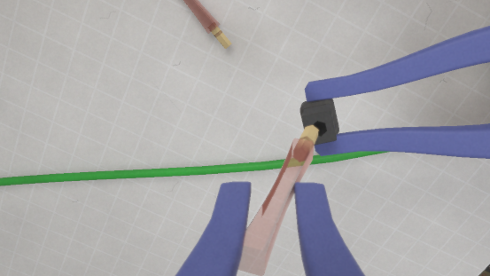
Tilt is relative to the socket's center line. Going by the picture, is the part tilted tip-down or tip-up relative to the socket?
tip-up
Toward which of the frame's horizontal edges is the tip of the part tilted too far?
Toward the top edge
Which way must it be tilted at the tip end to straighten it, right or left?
left
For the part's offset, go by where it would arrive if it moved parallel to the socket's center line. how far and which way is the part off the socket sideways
2 mm left
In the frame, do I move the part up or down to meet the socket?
down
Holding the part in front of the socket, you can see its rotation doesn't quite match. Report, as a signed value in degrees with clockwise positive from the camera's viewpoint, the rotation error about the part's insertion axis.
+20 degrees
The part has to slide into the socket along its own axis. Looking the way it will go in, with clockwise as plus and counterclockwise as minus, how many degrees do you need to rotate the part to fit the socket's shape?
-20°
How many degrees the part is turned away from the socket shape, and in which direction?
20° clockwise
